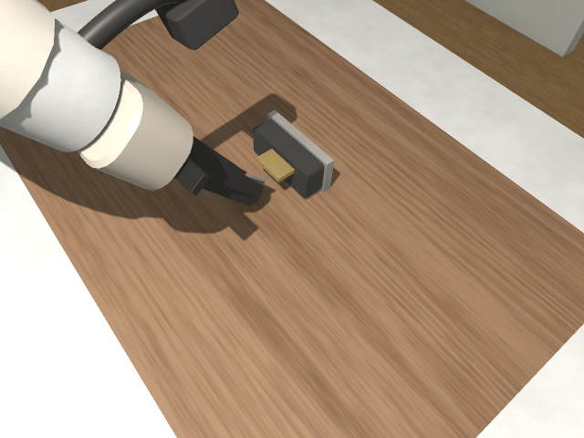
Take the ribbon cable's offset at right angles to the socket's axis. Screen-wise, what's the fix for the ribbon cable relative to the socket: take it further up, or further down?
Take it further up on the screen.
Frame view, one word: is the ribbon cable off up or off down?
down
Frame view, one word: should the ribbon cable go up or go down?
up
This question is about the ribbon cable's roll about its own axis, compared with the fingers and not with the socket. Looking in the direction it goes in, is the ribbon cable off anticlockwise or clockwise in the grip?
anticlockwise
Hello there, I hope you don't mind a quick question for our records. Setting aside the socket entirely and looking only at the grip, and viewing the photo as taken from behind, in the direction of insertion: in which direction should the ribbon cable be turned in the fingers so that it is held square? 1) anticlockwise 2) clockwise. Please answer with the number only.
2
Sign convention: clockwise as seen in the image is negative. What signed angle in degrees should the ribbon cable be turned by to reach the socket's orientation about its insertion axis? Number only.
-31
